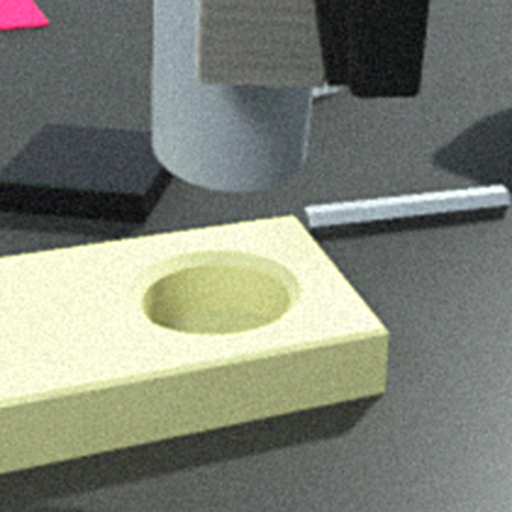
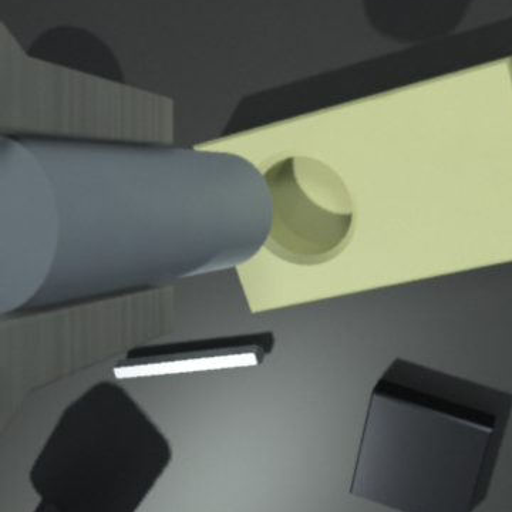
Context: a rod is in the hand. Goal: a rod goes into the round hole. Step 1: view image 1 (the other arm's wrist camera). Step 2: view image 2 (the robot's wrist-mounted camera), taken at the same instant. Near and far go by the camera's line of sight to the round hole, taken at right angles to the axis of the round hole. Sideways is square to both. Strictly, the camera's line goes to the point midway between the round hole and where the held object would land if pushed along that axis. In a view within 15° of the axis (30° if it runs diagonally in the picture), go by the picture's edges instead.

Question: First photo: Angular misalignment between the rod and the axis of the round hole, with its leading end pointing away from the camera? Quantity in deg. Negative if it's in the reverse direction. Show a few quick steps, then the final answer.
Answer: Leading end at x=229, y=144
10 mm back along its center line: x=233, y=87
If it were straight, that would be at x=227, y=80
The difference has a component of 5.2 px nearer to the camera
At about 2.32 px/mm, that's 5.2 / 2.32 = 2.2 mm
Its back end leans asin(2.2 / 10) = 13° that way, so its leading end points further from the camera
Answer: +13
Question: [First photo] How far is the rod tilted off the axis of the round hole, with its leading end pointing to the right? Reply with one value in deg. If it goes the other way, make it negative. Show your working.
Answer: Leading end at x=229, y=144
10 mm back along its center line: x=233, y=87
If it were straight, that would be at x=227, y=80
The difference has a component of 5.4 px to the right
At about 6.91 px/mm, that's 5.4 / 6.91 = 0.8 mm
Its back end leans asin(0.8 / 10) = 5° that way, so its leading end points to the left
Answer: -5
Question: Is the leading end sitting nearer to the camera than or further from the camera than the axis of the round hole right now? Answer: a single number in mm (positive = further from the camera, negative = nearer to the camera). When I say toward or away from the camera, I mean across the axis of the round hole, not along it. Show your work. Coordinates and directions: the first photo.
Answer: The first photo: leading end at x=229, y=144, round hole at x=215, y=289
The second photo: leading end at x=221, y=209, round hole at x=300, y=208
Let g be the gap along the axis, d the offset away from the first photo's camera, and s the offset to the right in the first photo
s ≈ 3.0 mm
In the first photo it looks 21.9 mm out along the axis: 0.87 g + 0.49 d = 21.9
In the second photo it looks -8.1 mm across the axis (down is positive): 0.84 d - 0.54 s = -8.1
Solving: g = 29.5 mm, d = -7.7 mm
Answer: -7.7
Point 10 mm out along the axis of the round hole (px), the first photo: x=213, y=237
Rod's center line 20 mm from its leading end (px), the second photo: x=150, y=214
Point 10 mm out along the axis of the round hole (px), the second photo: x=282, y=220
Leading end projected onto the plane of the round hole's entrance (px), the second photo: x=286, y=177
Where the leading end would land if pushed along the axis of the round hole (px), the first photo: x=234, y=312
